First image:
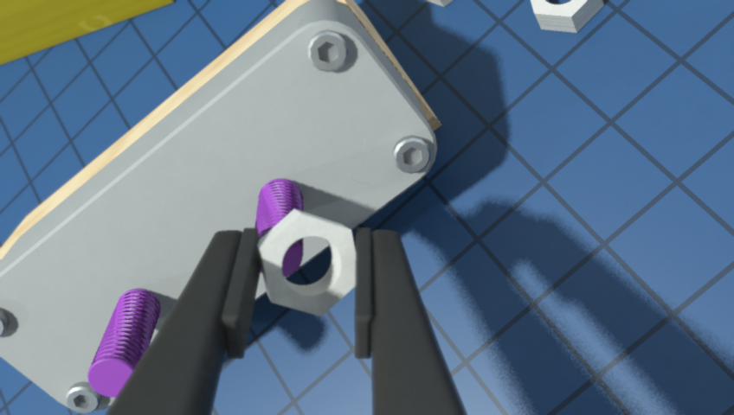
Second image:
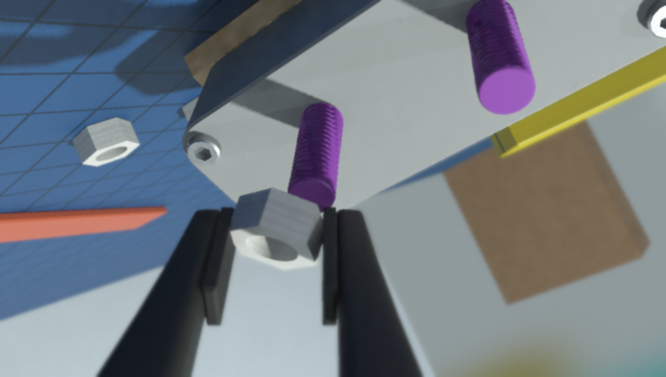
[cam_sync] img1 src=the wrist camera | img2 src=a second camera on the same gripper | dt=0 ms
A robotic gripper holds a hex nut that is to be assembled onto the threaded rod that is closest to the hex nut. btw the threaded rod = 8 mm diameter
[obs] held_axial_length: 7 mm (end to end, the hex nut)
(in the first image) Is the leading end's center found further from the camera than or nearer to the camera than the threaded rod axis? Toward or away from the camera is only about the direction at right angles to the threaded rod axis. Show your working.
The first image: leading end at [303, 257], threaded rod at [277, 256]
The second image: leading end at [284, 211], threaded rod at [310, 197]
Let g be the gap along the axis, d the offset away from the first image's camera, and s the offset to the right in the first image
s ≈ 4.0 mm
In the first image it looks -0.1 mm out along the axis: 0.48 g + 0.88 d - 0.03 s = -0.1
In the second image it looks 2.7 mm out along the axis: 0.67 g - 0.74 d + 0.04 s = 2.7
Solving: g = 2.4 mm, d = -1.3 mm
=> nearer
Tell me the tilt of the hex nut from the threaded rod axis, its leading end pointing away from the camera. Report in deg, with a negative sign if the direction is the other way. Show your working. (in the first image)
Leading end at [303, 257]
10 mm back along its center line: [315, 269]
If it were straight, that would be at [303, 293]
The difference has a component of 21.0 px nearer to the camera
At about 6.46 px/mm, that's 21.0 / 6.46 = 3.3 mm
Its back end leans asin(3.3 / 10) = 19° that way, so its leading end points further from the camera
=> 19
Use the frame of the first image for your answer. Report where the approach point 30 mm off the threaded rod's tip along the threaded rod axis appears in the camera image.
[268, 383]
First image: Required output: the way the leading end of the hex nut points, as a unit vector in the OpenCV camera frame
[-0.24, -0.10, 0.97]
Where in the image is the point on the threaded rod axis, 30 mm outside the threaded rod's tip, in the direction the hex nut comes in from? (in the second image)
[287, 356]
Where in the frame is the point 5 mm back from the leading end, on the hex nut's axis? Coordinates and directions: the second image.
[275, 238]
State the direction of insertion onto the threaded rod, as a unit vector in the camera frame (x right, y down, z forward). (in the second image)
[0.08, -0.65, 0.75]
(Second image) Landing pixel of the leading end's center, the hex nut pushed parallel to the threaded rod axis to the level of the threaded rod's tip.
[285, 200]
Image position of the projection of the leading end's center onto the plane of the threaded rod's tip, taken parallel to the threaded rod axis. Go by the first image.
[303, 249]
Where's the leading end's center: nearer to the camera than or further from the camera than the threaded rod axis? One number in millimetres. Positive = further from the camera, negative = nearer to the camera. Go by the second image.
1.6
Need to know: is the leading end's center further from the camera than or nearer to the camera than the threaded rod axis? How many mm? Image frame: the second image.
1.6 mm further
